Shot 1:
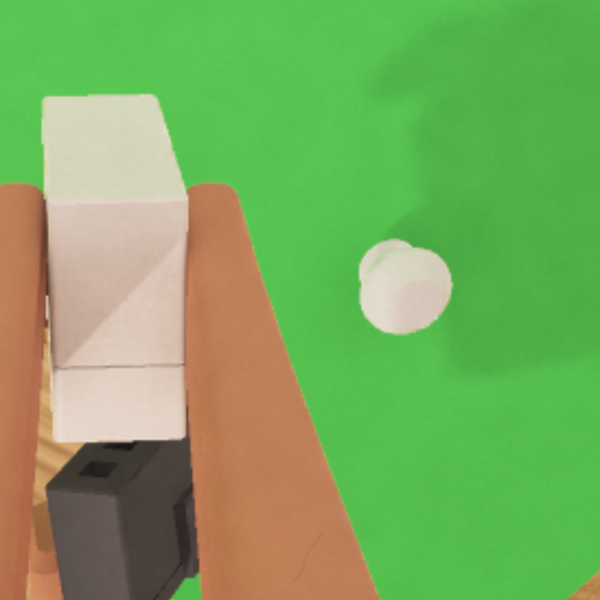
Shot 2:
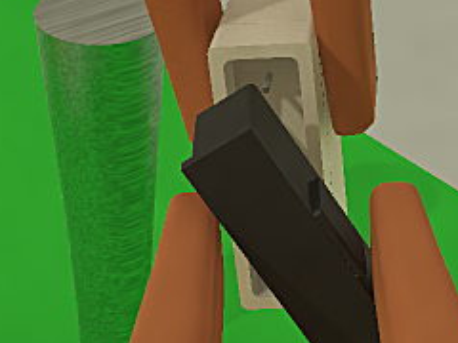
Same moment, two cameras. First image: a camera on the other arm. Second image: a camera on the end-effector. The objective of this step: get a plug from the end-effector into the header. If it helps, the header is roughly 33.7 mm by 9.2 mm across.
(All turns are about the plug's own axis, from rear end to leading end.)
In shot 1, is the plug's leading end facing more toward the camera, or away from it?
Toward

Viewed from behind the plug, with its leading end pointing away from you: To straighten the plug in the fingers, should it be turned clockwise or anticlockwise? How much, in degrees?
30.0 deg clockwise
